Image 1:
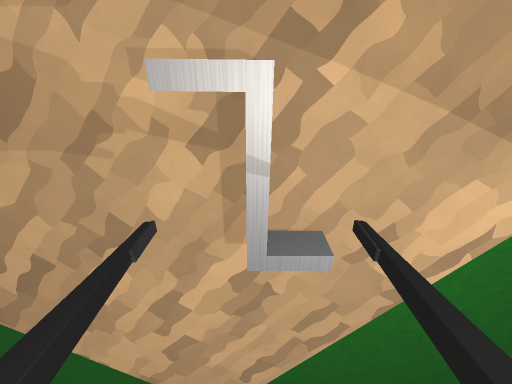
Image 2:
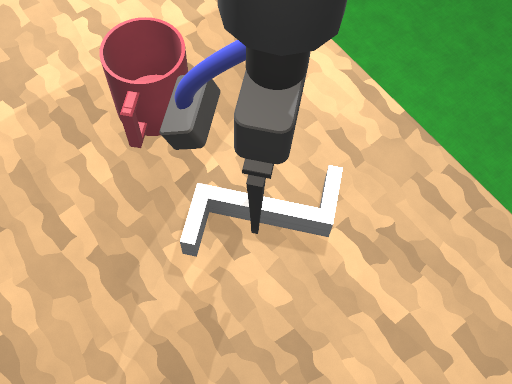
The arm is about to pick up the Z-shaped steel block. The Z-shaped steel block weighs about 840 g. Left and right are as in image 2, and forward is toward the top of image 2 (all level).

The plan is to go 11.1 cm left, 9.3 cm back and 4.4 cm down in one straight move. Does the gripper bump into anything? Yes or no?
No
